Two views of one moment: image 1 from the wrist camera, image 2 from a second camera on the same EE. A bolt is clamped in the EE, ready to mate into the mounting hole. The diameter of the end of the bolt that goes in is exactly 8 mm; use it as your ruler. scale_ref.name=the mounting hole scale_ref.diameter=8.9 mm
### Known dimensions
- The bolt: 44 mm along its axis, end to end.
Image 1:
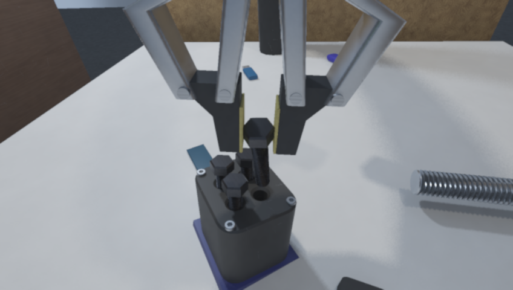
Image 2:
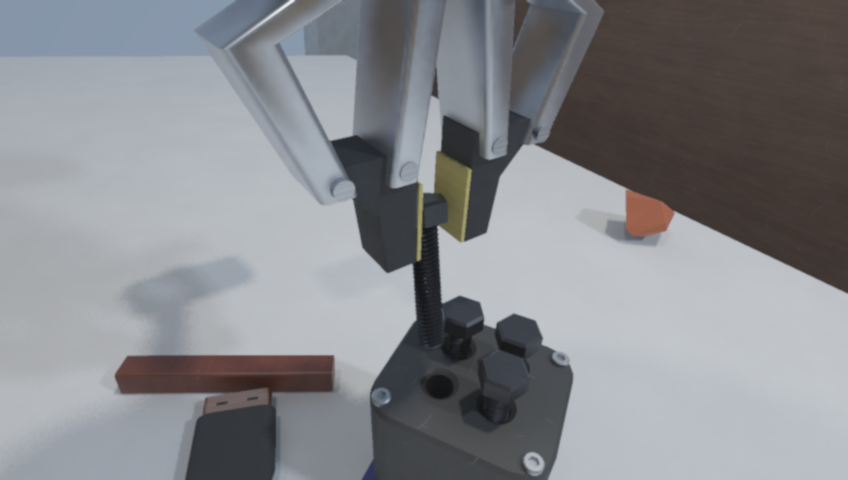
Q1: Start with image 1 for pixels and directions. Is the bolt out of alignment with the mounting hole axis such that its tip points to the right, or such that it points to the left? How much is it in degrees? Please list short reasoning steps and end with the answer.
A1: Tip at x=262, y=181
30 mm back along its center line: x=259, y=147
If it were straight, that would be at x=265, y=135
The difference has a component of 4.9 px to the left
At about 2.14 px/mm, that's 4.9 / 2.14 = 2.3 mm
Its tail end leans asin(2.3 / 30) = 4° that way, so its tip points to the right
Final answer: 4 deg right
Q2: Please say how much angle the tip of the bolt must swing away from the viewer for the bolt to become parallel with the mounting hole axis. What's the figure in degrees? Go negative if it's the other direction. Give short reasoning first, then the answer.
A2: If it were straight, the bolt would be seen about 47° from end-on
It's seen about 31° from end-on
Its tail end leans 47 - 31 = 16° toward the viewer, so its tip points away from the viewer
Final answer: -16
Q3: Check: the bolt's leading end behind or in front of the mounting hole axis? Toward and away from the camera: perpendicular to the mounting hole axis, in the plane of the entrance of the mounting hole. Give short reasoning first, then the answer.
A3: Image 1: tip at x=262, y=181, mounting hole at x=260, y=193
Image 2: tip at x=430, y=341, mounting hole at x=439, y=383
Let g be the gap along the axis, d the offset away from image 1's camera, and s the offset to the right in image 1
s ≈ 0.8 mm
In image 1 it looks 6.7 mm out along the axis: 0.7 g + 0.72 d = 6.7
In image 2 it looks 11.3 mm out along the axis: 0.6 g - 0.62 d - 0.51 s = 11.3
Solving: g = 14.5 mm, d = -4.8 mm
Final answer: In front
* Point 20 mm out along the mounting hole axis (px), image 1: x=262, y=167
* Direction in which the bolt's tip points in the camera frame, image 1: [0.06, 0.62, 0.78]
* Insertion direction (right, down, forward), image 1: [-0.03, 0.81, 0.58]
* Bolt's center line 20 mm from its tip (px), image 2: x=427, y=280
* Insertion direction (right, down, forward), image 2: [-0.03, 0.81, 0.58]
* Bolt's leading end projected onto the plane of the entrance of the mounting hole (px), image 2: x=428, y=373
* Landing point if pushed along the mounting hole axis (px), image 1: x=261, y=199
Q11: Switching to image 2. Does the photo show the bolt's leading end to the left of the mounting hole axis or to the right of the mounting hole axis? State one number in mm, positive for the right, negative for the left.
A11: -3.6
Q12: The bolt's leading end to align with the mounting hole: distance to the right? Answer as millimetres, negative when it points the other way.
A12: 3.6
